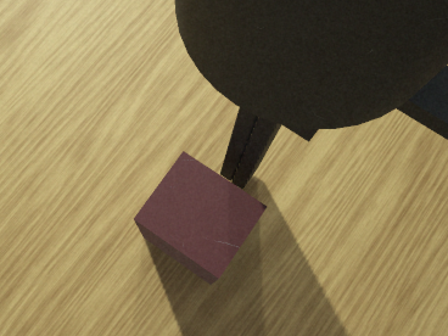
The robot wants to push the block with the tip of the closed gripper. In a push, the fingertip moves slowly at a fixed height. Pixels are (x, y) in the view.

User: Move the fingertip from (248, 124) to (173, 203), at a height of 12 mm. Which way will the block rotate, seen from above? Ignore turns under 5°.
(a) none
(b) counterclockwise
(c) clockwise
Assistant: b
